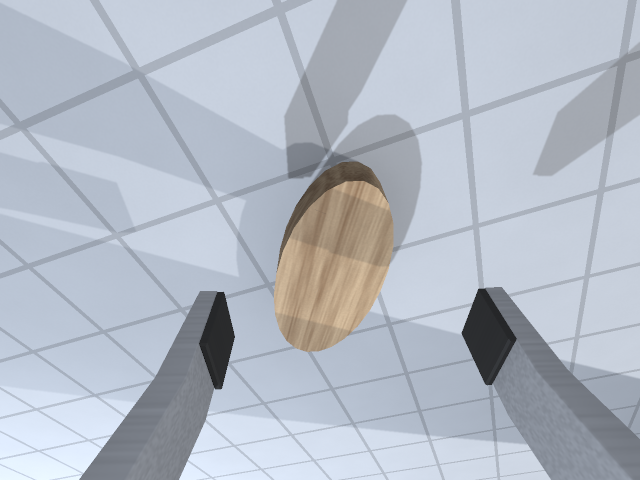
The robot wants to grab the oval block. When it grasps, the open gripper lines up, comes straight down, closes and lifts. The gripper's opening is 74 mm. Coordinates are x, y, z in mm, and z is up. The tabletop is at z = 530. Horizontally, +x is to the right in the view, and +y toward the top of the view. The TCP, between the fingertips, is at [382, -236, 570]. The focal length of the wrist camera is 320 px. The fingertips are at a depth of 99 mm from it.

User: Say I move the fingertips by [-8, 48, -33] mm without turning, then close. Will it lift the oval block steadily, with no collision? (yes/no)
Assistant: no
